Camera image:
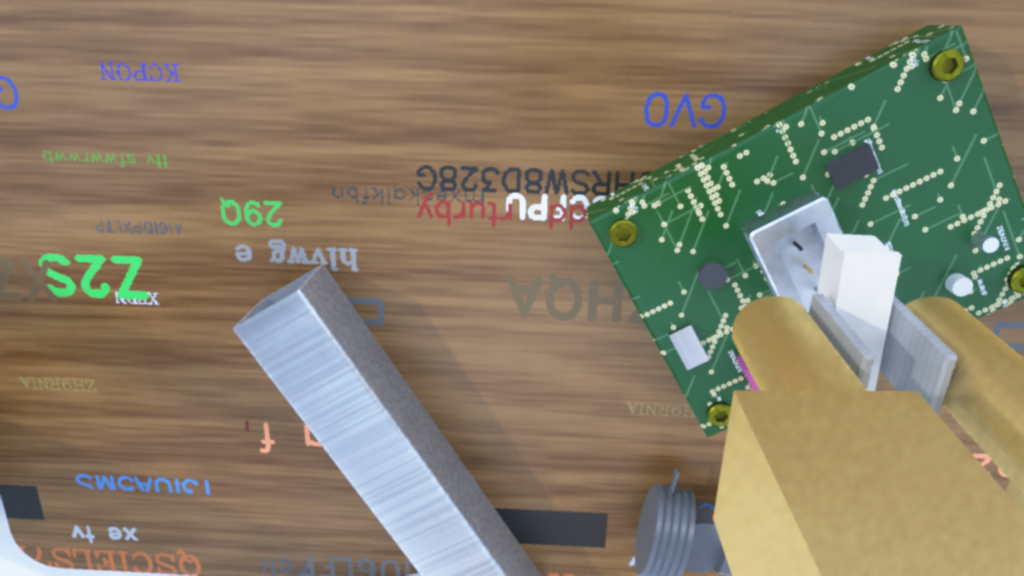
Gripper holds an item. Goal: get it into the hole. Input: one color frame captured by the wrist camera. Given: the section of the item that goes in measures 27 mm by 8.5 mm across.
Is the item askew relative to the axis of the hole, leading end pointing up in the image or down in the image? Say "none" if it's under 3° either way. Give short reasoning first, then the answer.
Leading end at (838, 300)
10 mm back along its center line: (851, 319)
If it were straight, that would be at (859, 320)
The difference has a component of 0.4 px up in the image
At about 5.12 px/mm, that's 0.4 / 5.12 = 0.1 mm
Its rear end leans asin(0.1 / 10) = 1° that way, so its leading end points down in the image
So: none
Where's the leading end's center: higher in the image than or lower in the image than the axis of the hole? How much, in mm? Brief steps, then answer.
Leading end at (838, 300), hole at (819, 286)
Gap along the axis ≈ 13.0 mm
Pushed straight in, it lands at (815, 278)
Its miss has a component of 7.9 px up in the image
Scale that way ≈ 4.46 px/mm
Offset = 7.9 / 4.46 = 1.8 mm
So: 1.8 mm higher
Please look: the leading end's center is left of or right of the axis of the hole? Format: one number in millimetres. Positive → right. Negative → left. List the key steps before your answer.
Leading end at (838, 300), hole at (819, 286)
Gap along the axis ≈ 13.0 mm
Pushed straight in, it lands at (815, 278)
Its miss has a component of 4.9 px left
Scale that way ≈ 4.77 px/mm
Offset = 4.9 / 4.77 = 1.0 mm
So: -1.0
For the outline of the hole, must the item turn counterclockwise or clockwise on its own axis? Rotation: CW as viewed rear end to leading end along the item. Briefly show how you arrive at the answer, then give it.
Across its leading end, its midline runs from (815, 299) to (861, 302)
Matched to the hole, that would run from (817, 309) to (860, 291)
So it's rolled about 30° clockwise
So: Counterclockwise
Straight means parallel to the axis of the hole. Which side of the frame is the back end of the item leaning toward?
Left
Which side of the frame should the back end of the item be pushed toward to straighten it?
Right
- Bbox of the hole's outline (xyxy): [774, 222, 862, 346]
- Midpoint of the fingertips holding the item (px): (844, 324)
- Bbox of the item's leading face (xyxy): [806, 233, 873, 364]
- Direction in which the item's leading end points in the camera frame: [0.18, -0.33, 0.92]
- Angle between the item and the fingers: 12°
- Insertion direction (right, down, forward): [0.05, -0.35, 0.94]
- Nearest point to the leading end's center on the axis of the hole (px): (842, 309)
